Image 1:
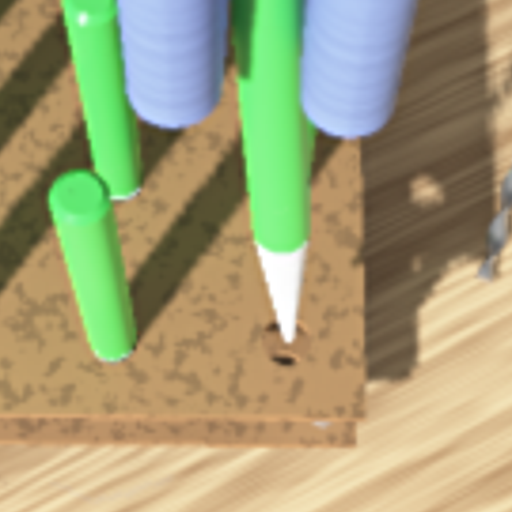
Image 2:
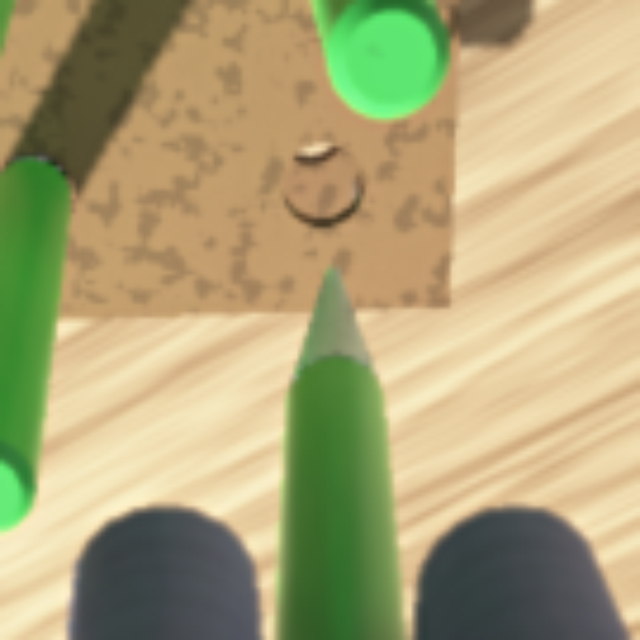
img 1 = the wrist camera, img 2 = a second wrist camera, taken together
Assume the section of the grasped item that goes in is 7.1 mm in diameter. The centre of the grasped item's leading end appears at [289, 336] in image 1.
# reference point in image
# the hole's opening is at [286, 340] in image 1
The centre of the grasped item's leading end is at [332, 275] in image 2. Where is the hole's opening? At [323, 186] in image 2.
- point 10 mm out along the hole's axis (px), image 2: [331, 221]
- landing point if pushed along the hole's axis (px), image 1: [285, 361]
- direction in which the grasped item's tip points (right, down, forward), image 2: [0.01, -0.51, 0.86]
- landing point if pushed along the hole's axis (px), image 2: [322, 222]
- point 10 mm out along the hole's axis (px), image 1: [289, 322]
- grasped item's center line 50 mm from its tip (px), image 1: [279, 180]
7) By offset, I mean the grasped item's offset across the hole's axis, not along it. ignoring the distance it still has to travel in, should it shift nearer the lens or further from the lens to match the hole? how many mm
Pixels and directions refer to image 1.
further from the lens, 3.4 mm
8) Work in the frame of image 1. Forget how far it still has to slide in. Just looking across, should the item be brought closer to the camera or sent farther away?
farther away
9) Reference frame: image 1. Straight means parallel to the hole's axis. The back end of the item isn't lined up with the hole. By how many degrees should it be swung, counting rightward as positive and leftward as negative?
+4°
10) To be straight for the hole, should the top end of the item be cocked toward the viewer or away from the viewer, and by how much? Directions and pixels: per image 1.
Toward the viewer, 5°
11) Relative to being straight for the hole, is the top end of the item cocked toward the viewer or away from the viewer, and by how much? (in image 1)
Away from the viewer, 5°
